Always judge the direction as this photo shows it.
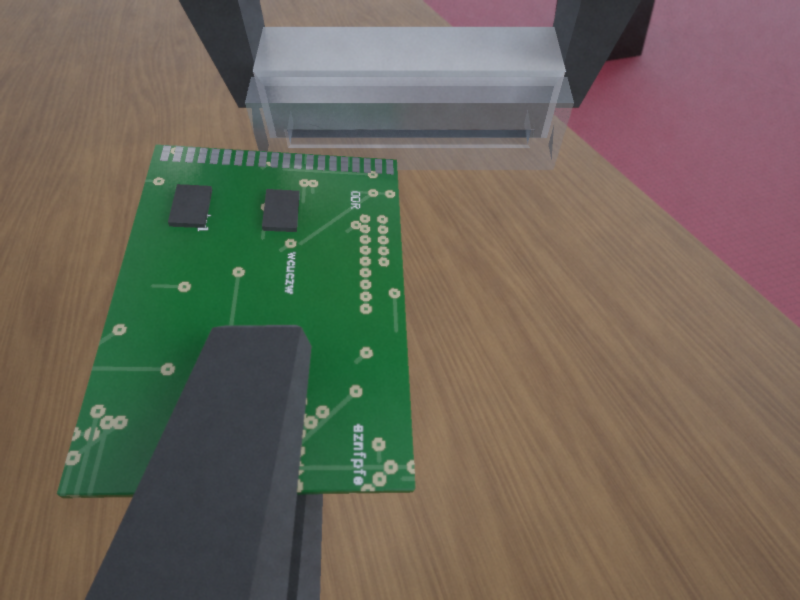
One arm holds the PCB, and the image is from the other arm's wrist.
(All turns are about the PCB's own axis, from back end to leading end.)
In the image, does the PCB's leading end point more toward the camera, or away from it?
away
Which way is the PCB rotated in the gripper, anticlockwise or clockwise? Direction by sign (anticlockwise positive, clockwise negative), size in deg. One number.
-13
